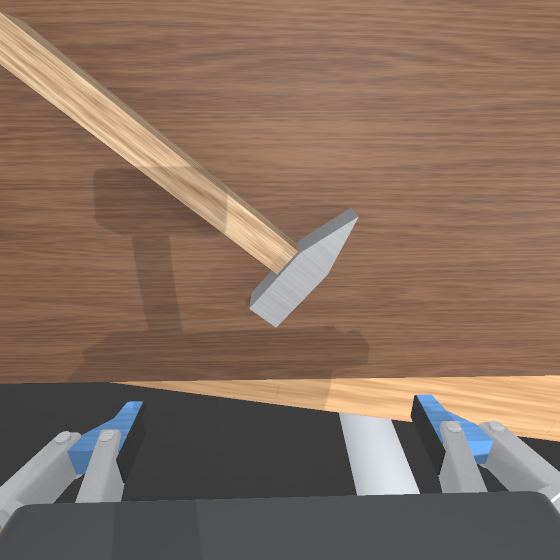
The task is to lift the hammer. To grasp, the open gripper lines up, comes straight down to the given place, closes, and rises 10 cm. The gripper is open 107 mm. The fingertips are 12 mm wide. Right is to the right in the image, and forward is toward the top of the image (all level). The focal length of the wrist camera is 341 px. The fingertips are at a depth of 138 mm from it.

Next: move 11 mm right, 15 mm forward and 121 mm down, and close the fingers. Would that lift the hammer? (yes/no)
yes
